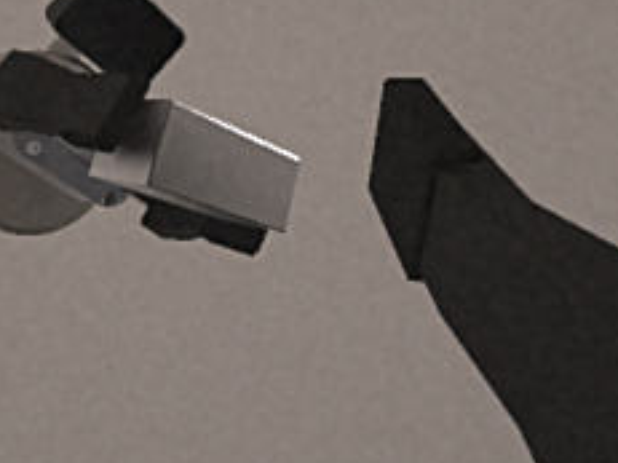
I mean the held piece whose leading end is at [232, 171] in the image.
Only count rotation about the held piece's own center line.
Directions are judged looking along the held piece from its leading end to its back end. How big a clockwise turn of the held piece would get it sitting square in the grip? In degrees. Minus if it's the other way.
13
